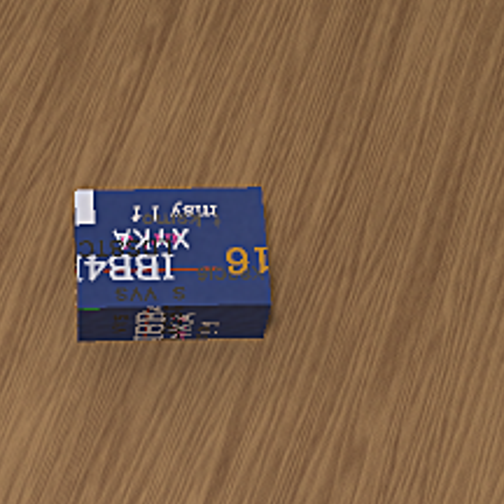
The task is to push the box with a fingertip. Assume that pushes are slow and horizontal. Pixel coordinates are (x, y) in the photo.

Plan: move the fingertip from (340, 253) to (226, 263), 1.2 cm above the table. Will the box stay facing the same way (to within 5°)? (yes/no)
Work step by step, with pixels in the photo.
In the photo, it goes mostly left.
The center of mass is at (169, 264). Projected to the push's height, it's at (168, 269).
The push's line passes through the center of mass.
Pushing left, through the center of mass, slides it with almost no turn.
Answer: yes
